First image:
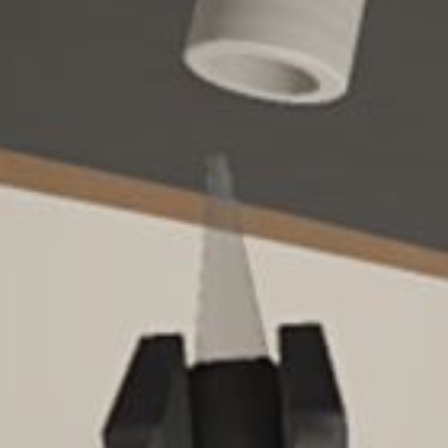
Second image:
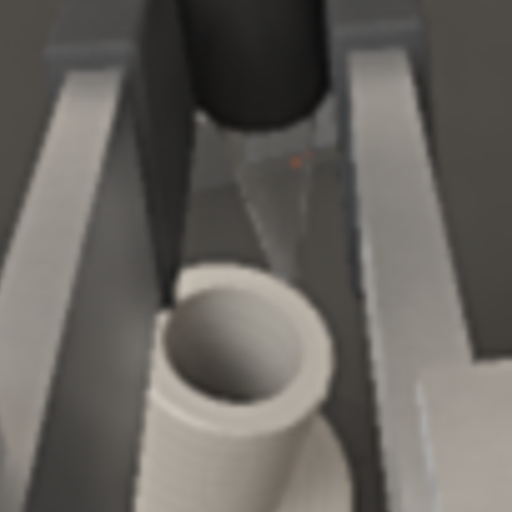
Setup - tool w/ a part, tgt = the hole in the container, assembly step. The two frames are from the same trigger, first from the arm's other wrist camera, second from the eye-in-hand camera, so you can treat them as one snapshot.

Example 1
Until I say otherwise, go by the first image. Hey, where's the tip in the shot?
[217, 157]
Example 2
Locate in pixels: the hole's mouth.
[264, 75]
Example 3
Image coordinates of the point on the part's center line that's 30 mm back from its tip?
[235, 410]
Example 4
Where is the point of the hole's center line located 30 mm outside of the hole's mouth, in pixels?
[212, 319]
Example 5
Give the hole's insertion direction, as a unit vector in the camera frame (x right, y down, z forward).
[0.19, -0.98, 0.03]
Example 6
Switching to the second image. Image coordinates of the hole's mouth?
[232, 344]
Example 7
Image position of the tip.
[287, 279]
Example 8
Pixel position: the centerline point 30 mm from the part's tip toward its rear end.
[255, 34]
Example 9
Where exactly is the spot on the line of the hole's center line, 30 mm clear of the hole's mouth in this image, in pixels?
[291, 133]
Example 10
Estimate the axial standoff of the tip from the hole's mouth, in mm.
11.1 mm
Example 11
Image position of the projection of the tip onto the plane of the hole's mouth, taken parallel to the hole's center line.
[266, 347]
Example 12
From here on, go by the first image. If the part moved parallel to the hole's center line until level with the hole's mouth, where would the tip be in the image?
[237, 70]
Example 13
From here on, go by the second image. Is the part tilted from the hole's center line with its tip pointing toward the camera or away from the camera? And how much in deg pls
Away, 4 deg
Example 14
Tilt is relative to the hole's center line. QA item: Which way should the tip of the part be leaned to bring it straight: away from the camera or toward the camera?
The tip should be leaned 4° toward the camera.
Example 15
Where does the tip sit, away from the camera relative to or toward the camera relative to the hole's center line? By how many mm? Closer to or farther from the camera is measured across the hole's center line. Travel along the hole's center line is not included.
Away, 0.8 mm
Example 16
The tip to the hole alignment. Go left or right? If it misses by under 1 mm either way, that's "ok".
Left
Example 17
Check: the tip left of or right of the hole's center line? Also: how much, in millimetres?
Right, 3.2 mm
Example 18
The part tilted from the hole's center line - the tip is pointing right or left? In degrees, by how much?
Right, 15 deg
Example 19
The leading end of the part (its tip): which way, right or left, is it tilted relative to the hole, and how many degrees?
Right, 15°
